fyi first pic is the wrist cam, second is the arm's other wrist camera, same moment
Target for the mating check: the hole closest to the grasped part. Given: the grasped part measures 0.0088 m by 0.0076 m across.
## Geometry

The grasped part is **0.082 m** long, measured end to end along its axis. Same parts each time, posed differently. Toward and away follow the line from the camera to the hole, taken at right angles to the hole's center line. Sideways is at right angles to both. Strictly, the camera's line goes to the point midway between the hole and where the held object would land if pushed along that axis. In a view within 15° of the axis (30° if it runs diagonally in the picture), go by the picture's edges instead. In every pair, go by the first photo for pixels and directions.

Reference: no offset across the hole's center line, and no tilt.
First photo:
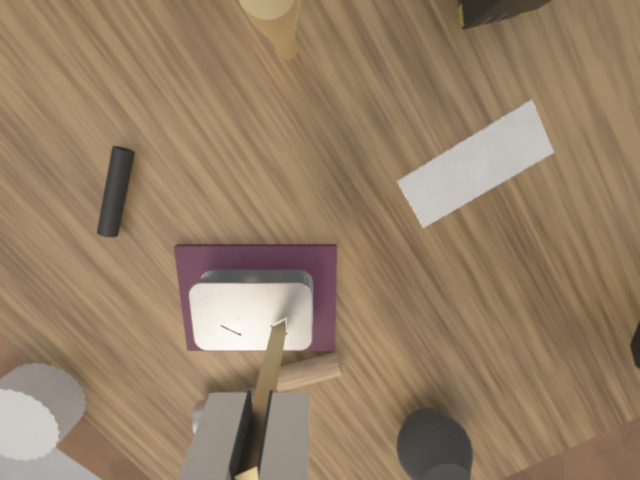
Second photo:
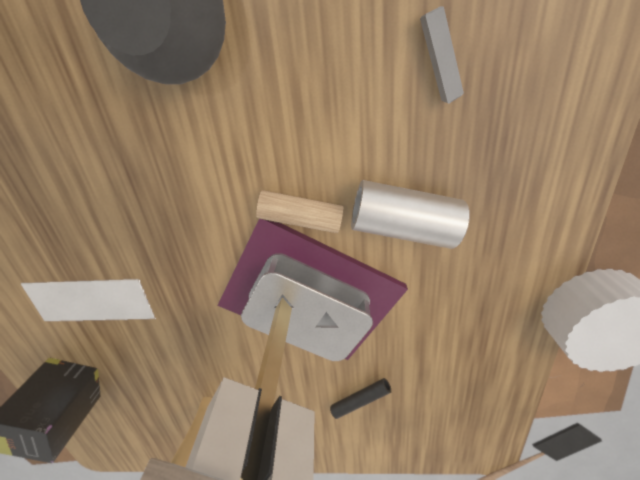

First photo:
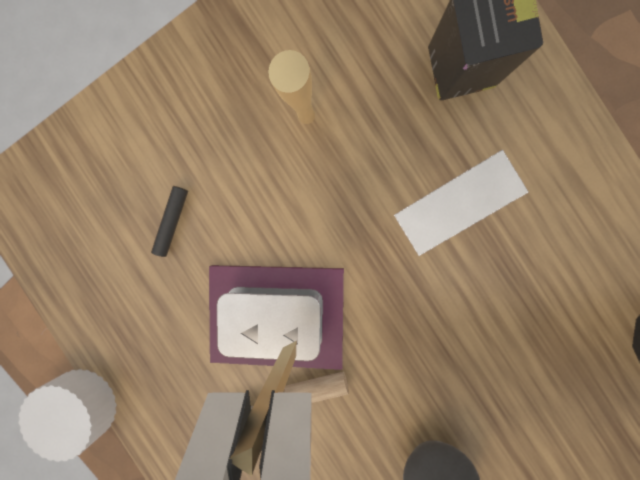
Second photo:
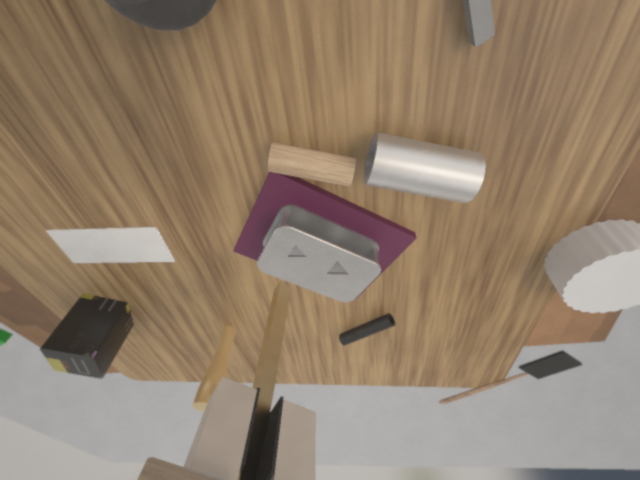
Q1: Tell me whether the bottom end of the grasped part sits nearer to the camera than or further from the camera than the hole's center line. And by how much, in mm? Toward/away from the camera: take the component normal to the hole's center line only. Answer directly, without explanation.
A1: 3.6 mm nearer
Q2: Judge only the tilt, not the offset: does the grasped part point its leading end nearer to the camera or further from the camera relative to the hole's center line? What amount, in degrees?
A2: 0°
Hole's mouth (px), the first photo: (292, 335)

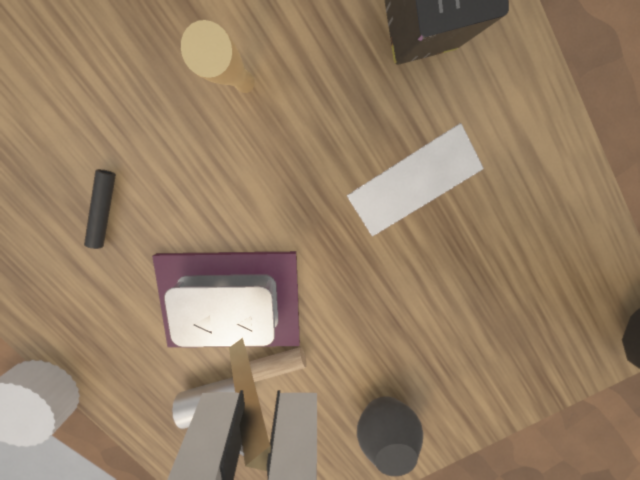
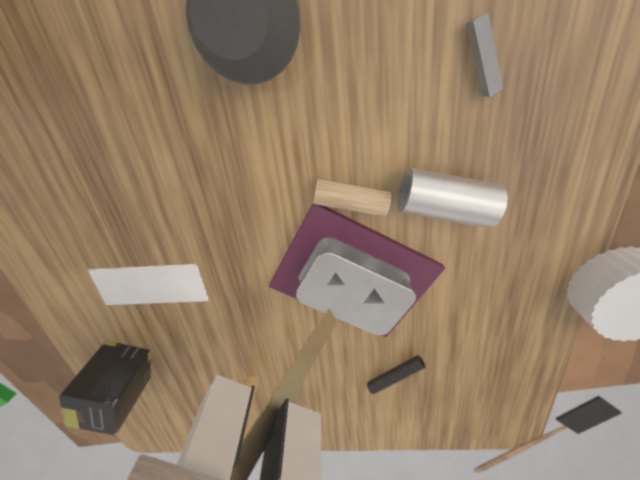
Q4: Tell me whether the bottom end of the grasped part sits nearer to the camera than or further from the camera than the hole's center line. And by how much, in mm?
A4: 3.9 mm nearer
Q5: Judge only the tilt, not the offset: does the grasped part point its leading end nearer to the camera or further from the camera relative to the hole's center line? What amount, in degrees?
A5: 16° further
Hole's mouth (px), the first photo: (246, 324)
